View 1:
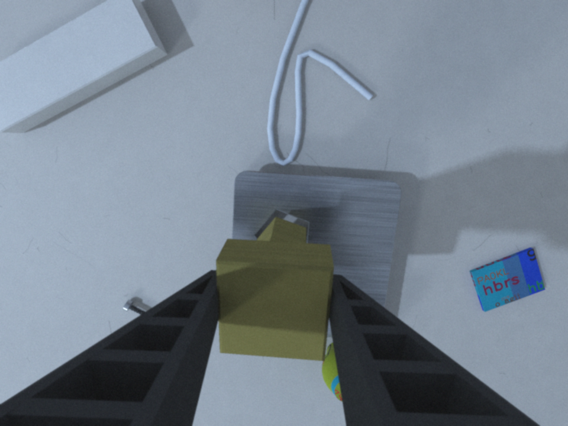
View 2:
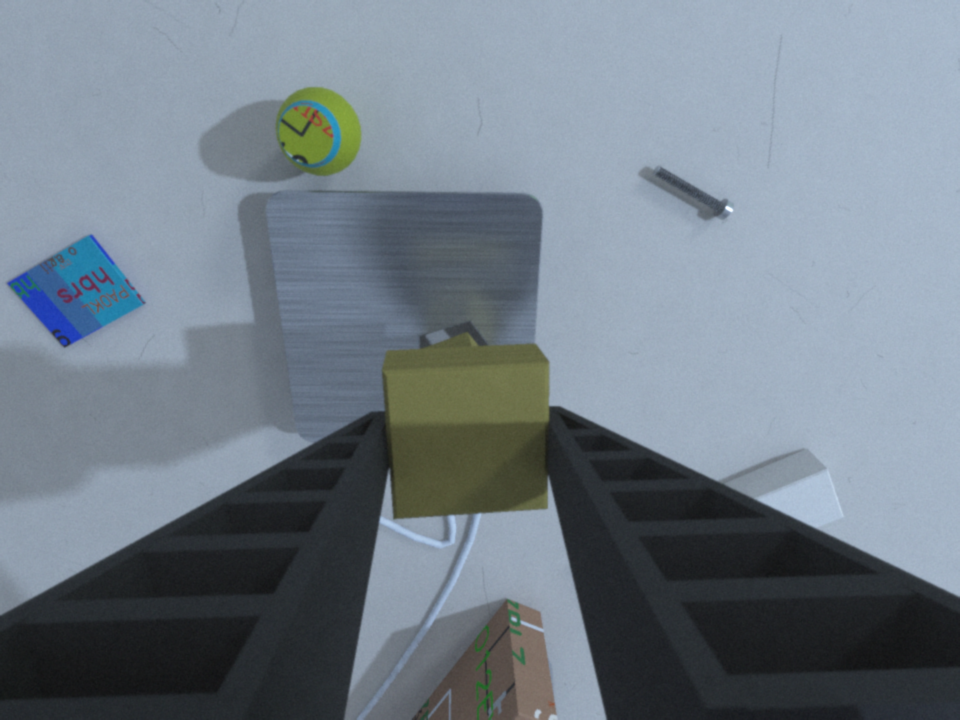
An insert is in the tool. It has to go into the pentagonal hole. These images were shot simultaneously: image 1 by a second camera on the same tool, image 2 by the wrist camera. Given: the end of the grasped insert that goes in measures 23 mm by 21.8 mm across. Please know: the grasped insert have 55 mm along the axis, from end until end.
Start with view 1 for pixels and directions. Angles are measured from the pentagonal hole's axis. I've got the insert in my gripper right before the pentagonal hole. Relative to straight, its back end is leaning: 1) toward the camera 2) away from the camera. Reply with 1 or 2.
2
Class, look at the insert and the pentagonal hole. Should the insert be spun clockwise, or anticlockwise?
clockwise
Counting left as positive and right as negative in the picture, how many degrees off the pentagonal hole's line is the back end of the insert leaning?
4°
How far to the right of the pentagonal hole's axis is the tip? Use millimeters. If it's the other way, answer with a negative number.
0.0
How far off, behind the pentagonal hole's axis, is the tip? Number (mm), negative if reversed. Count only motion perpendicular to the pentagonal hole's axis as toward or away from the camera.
-0.3
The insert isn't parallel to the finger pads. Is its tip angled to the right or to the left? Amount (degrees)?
3° right
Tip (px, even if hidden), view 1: (283, 239)
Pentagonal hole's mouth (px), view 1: (283, 237)
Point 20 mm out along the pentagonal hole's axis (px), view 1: (283, 251)
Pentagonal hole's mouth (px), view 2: (455, 361)
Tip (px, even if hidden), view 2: (455, 368)
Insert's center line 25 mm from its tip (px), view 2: (460, 396)
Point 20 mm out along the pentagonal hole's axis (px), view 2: (455, 391)
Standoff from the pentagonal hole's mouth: 4.6 mm
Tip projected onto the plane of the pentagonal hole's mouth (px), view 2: (455, 362)
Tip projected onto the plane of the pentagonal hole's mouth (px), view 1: (283, 237)
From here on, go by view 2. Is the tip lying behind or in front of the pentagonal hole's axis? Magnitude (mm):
0.3 mm behind
